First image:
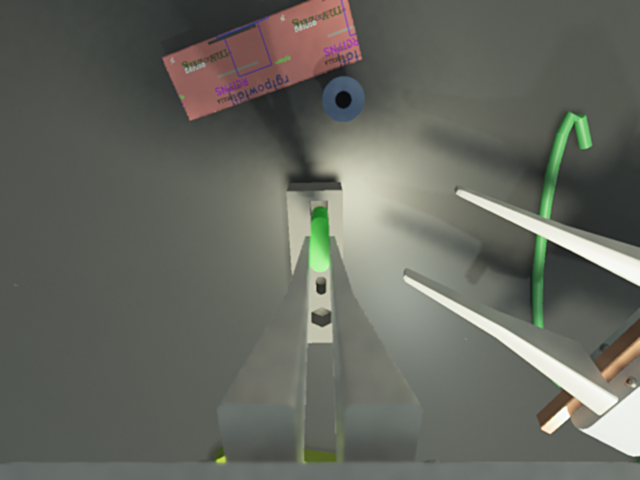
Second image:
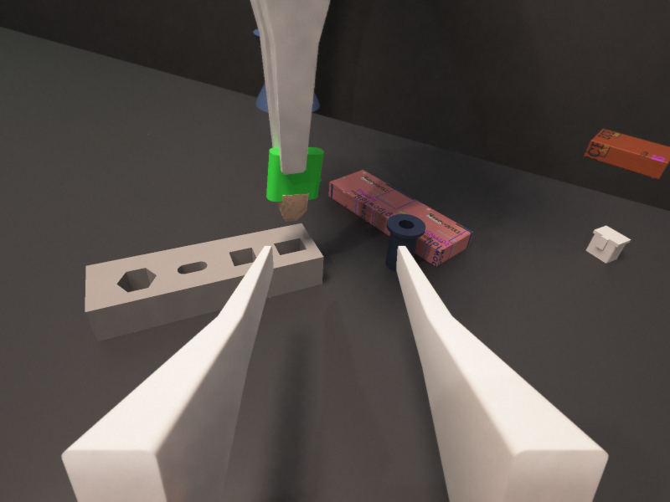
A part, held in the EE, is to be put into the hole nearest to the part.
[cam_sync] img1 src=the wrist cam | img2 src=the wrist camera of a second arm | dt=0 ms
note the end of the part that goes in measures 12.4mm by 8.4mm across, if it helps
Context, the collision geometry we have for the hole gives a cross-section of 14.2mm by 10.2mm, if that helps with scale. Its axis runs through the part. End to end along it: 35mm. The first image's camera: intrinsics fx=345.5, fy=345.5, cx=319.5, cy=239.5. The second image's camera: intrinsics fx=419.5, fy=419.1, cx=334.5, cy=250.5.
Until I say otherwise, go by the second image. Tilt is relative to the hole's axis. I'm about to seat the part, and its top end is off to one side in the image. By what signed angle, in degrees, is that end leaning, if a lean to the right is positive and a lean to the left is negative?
6°
